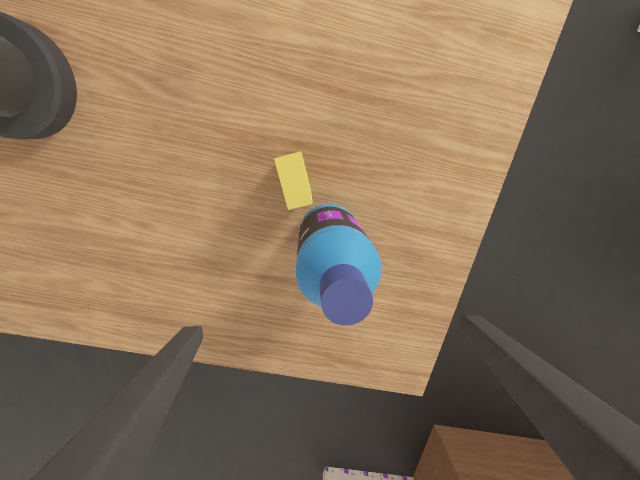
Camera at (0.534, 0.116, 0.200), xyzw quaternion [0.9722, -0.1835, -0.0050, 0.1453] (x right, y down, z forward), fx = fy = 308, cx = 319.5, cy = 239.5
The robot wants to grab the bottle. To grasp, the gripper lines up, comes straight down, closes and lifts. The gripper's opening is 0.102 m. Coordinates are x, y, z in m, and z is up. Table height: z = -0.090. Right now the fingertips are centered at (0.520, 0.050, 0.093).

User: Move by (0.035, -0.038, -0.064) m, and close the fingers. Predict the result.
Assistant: A finger catches its edge, and pushes it aside.

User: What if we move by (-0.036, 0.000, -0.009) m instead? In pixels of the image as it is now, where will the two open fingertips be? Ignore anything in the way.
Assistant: (131, 349) and (370, 339)

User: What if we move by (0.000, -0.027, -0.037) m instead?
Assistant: (249, 333) and (439, 326)

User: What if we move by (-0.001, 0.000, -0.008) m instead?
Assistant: (206, 321) and (449, 312)

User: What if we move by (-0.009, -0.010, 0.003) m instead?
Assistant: (190, 366) and (448, 355)

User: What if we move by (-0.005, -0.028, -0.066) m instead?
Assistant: (250, 310) and (413, 304)

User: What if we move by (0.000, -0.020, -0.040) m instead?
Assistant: (244, 319) and (433, 312)

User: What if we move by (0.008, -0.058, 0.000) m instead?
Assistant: (281, 432) and (507, 421)

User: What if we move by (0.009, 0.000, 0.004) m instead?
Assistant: (221, 330) and (489, 319)
